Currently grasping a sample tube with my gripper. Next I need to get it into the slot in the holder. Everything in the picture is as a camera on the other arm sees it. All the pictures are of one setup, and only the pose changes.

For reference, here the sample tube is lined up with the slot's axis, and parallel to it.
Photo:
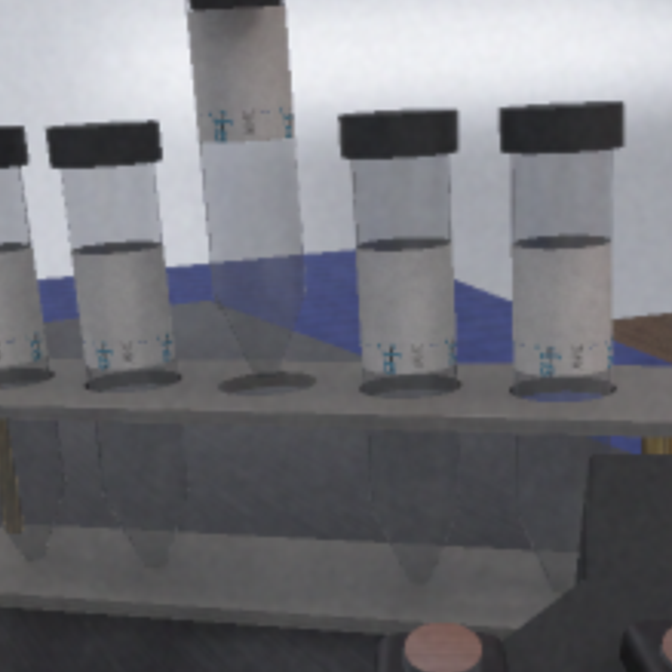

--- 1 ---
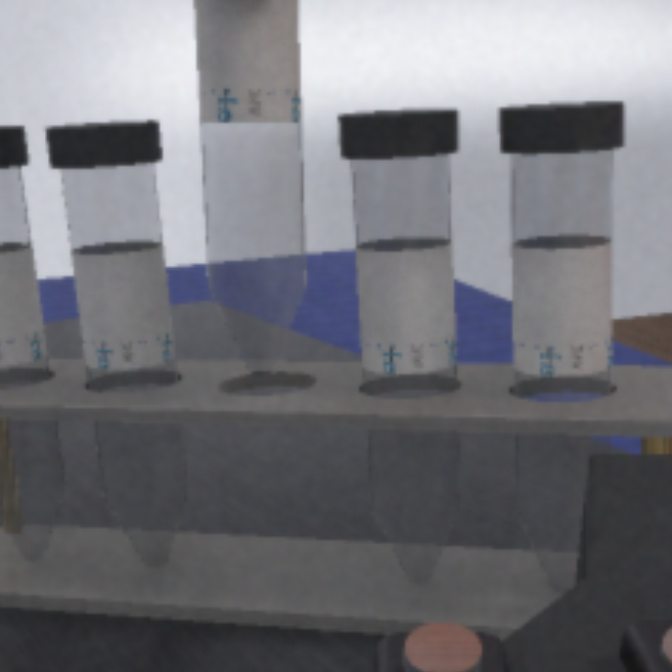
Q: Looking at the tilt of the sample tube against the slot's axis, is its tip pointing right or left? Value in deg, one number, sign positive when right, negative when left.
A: -3

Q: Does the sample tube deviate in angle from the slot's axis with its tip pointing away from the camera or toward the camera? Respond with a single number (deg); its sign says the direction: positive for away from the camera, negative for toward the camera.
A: -2
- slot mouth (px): (267, 383)
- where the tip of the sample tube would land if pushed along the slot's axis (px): (263, 400)
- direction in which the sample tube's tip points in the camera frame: [0.01, 0.95, 0.30]
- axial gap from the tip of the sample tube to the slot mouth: 6 mm
